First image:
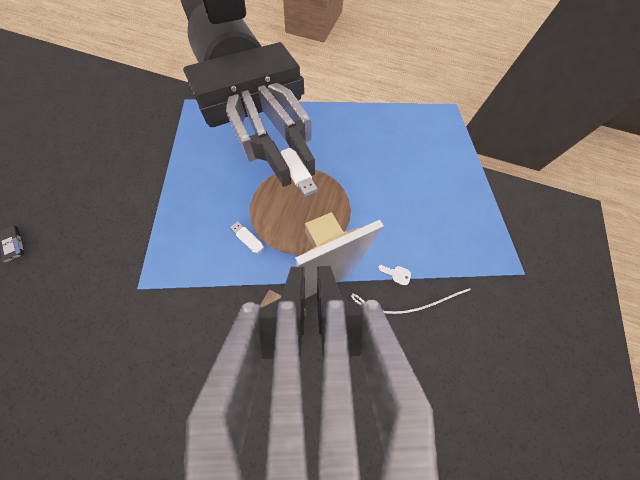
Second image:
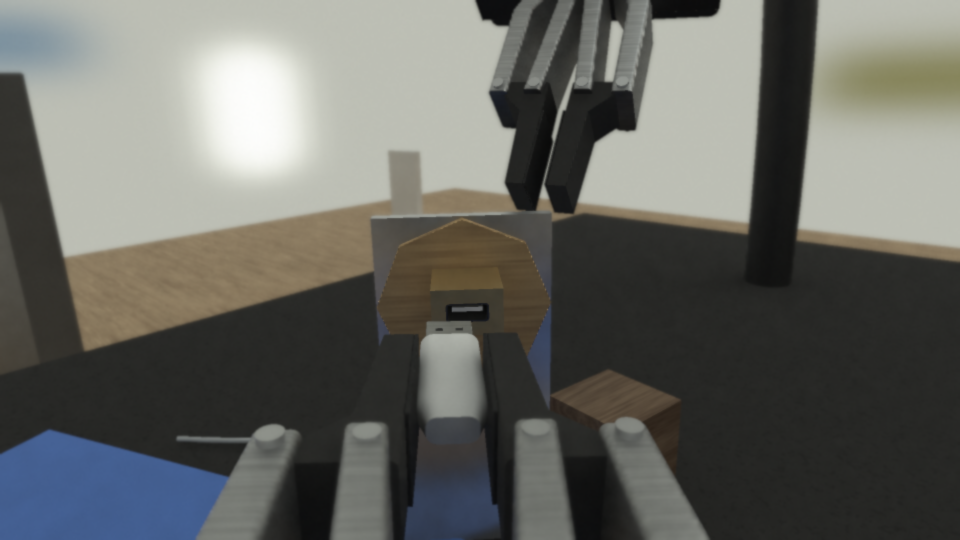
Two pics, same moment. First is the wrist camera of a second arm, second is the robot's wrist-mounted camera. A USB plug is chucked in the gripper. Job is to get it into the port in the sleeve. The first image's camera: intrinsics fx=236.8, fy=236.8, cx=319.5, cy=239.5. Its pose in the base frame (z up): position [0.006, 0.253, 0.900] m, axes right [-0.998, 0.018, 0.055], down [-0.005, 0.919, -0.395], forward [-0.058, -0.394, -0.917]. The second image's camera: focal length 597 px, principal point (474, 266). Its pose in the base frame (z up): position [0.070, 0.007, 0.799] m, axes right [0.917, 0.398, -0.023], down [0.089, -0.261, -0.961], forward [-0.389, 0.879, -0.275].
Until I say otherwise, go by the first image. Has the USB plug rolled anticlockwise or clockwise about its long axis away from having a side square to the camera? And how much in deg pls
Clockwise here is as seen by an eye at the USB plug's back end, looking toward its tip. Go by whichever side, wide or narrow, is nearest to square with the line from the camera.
Can't tell exactly from this view: somewhere between 9 deg anticlockwise and 41 deg anticlockwise. A closer look or another angle would help.
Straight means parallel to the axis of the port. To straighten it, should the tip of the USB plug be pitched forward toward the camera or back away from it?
The tip should be pitched back away from the camera.
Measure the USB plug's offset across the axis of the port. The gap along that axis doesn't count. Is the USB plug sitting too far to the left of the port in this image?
No
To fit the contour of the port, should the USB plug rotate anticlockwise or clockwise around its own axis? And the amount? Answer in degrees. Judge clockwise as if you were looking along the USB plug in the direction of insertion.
Anticlockwise, 1 deg
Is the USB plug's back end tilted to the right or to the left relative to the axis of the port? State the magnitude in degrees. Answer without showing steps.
Left, 1 deg
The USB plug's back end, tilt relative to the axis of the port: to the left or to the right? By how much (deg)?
Left, 1 deg
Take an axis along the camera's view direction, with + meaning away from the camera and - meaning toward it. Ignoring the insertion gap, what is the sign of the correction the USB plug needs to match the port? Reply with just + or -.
+
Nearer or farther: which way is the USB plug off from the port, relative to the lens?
Nearer
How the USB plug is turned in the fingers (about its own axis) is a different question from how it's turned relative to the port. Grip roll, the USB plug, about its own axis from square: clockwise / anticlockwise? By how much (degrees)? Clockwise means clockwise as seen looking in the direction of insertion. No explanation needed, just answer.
0 deg
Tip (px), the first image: (311, 192)
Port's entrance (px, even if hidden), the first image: (318, 222)
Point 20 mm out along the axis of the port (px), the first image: (307, 202)
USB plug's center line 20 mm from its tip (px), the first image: (300, 175)
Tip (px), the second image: (448, 328)
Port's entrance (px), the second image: (467, 312)
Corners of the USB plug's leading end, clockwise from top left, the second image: (426, 321), (471, 320), (471, 335), (426, 336)
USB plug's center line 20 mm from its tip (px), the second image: (450, 362)
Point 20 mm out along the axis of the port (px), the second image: (469, 337)
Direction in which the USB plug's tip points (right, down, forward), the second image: [-0.06, -0.30, 0.95]
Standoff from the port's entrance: 24.4 mm
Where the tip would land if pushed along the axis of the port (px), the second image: (448, 299)
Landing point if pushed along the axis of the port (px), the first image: (324, 216)
